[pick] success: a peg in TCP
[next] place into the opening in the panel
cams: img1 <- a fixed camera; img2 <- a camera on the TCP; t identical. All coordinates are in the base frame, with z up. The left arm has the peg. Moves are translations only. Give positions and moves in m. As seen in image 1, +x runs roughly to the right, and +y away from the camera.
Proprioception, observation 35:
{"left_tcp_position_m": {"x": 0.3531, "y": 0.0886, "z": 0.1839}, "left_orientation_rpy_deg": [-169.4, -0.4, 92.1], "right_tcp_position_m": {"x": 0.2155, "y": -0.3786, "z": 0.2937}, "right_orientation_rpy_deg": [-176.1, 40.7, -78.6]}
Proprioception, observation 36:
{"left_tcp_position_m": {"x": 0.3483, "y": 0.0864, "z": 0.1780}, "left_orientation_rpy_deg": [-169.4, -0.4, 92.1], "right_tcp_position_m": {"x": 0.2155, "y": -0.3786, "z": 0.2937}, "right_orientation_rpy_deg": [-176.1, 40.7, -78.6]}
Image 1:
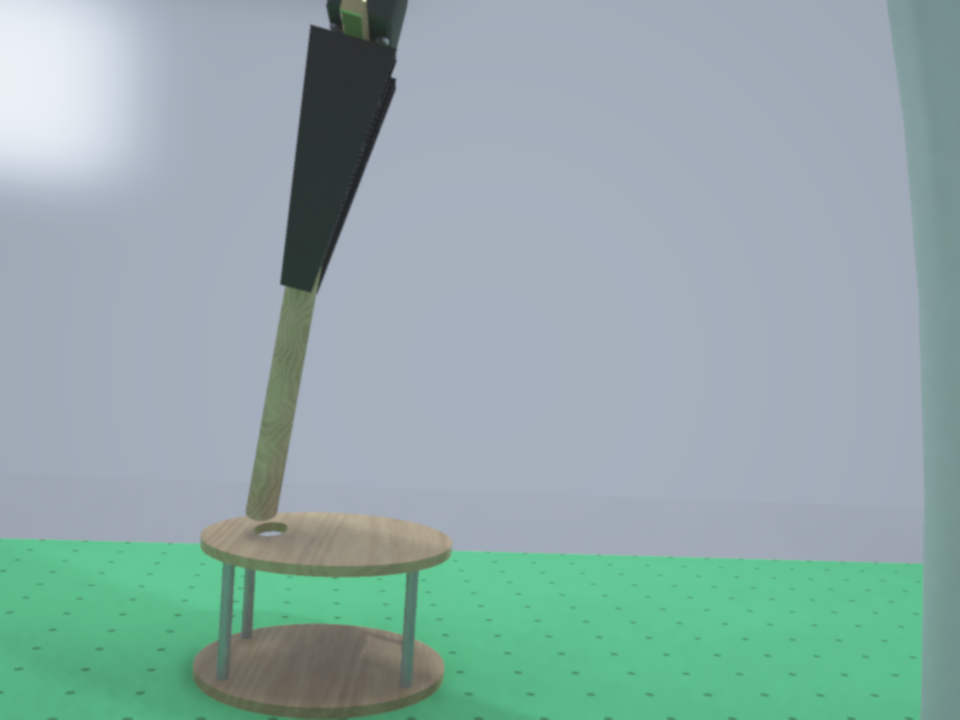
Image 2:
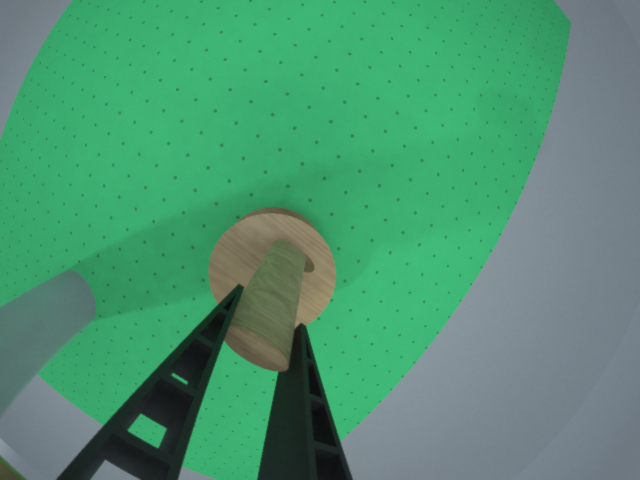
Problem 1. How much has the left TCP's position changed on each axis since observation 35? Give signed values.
{"x": -0.0048, "y": -0.0022, "z": -0.0059}
